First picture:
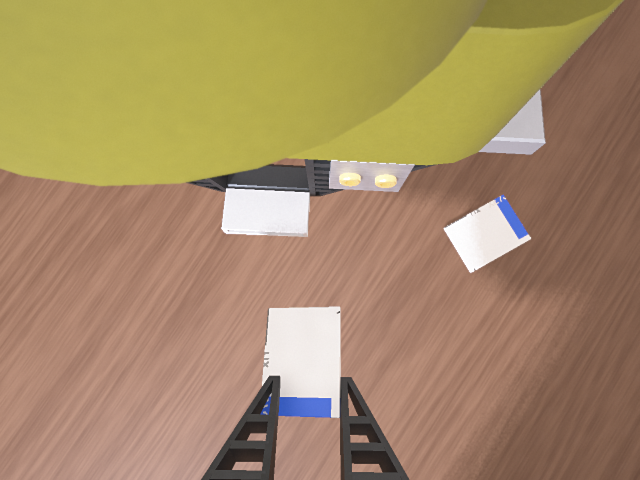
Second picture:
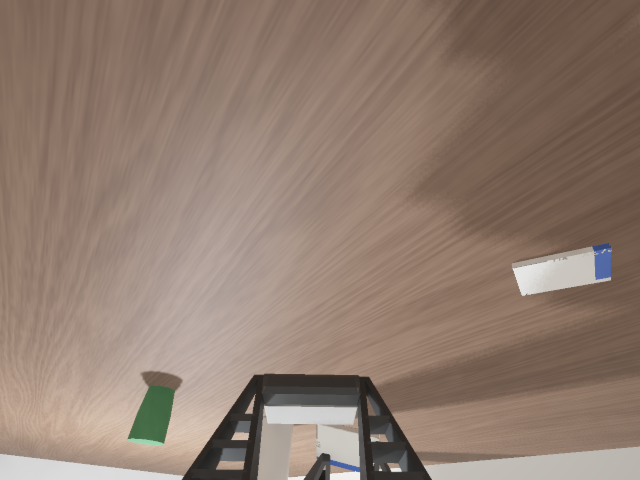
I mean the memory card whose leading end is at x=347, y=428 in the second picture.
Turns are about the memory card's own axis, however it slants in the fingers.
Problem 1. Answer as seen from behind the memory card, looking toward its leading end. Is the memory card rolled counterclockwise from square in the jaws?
Yes
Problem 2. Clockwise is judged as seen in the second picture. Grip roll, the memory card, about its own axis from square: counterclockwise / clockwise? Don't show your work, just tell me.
Clockwise
